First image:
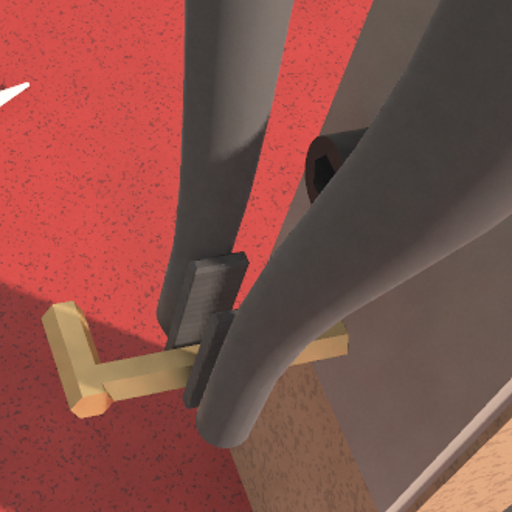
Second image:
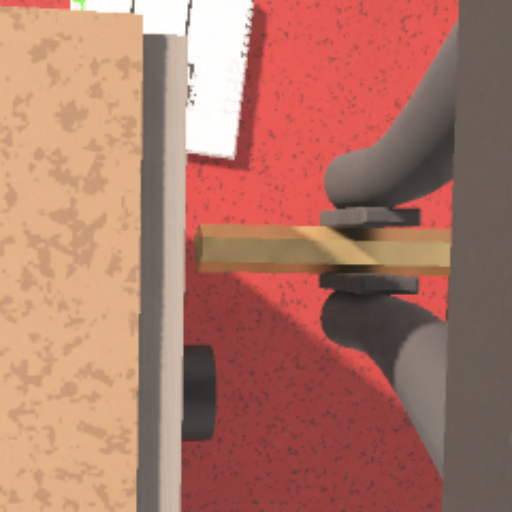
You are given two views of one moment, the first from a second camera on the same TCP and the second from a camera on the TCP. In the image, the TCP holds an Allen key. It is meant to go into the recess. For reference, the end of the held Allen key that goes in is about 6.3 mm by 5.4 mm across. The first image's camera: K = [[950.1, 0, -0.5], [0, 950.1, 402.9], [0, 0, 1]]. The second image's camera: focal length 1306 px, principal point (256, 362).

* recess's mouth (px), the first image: (324, 178)
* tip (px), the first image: (340, 336)
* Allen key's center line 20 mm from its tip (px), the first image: (208, 362)
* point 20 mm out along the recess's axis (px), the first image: (187, 203)
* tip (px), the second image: (196, 247)
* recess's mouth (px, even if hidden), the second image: (209, 392)
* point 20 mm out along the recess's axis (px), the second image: (368, 392)
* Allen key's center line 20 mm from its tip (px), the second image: (344, 250)
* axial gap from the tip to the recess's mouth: 0.1 mm
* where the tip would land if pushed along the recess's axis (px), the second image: (195, 247)
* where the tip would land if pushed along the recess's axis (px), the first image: (341, 336)
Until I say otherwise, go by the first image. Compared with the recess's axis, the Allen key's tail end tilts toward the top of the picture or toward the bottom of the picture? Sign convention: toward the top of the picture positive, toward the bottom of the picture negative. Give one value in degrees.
0
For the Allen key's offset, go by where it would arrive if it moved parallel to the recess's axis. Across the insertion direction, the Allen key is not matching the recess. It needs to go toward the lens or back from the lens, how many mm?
Toward the lens, 2.2 mm.
